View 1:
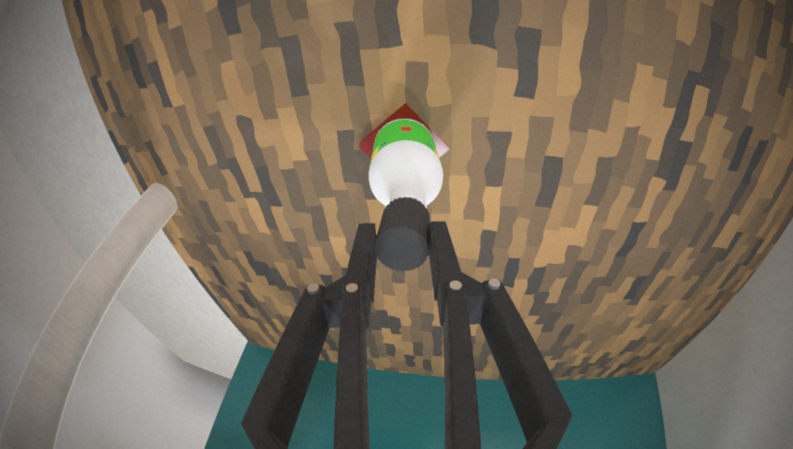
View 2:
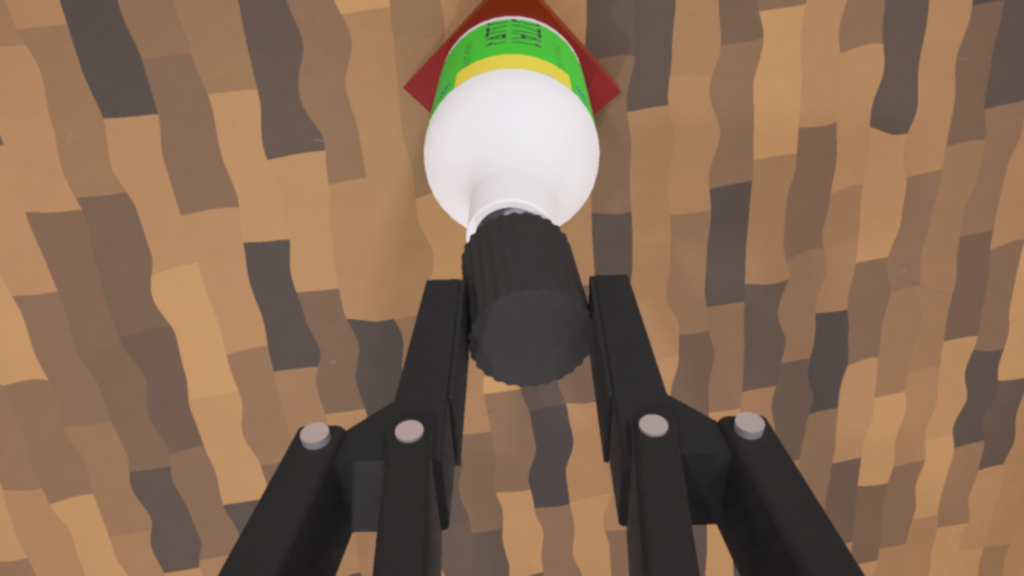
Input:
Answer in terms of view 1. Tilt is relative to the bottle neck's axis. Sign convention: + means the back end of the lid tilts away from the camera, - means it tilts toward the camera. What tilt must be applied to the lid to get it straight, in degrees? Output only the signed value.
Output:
+2.0

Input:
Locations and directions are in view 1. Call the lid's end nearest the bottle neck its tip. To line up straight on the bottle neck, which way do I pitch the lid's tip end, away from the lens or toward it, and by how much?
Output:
Toward the lens, 2.0°

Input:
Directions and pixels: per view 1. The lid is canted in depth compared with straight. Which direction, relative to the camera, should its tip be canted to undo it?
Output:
Toward the camera

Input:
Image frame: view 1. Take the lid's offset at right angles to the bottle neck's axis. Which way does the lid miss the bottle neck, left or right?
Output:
left

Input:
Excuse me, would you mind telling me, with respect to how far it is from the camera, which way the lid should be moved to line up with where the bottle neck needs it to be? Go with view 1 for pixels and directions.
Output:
Farther from the camera

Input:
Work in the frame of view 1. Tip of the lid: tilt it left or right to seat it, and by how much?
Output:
Left by 5.8°

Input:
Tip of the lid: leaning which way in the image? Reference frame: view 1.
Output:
Right
